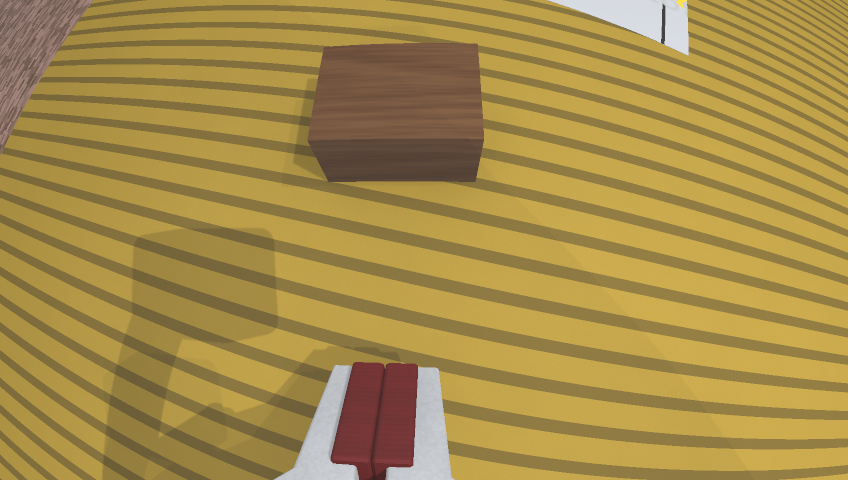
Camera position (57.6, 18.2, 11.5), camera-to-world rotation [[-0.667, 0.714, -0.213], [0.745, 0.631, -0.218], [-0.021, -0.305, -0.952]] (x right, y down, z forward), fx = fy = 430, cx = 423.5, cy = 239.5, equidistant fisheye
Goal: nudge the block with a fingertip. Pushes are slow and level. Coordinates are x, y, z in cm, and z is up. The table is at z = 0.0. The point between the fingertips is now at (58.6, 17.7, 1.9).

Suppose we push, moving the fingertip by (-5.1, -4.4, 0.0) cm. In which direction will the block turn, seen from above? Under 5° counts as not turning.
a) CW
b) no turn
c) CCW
b

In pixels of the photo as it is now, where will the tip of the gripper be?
(397, 121)

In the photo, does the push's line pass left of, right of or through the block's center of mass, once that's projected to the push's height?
Through it

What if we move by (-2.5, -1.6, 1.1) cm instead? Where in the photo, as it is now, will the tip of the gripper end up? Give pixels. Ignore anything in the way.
(406, 250)

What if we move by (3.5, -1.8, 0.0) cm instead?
(232, 437)

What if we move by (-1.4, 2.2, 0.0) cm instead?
(505, 408)

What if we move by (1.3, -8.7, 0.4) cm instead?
(137, 190)
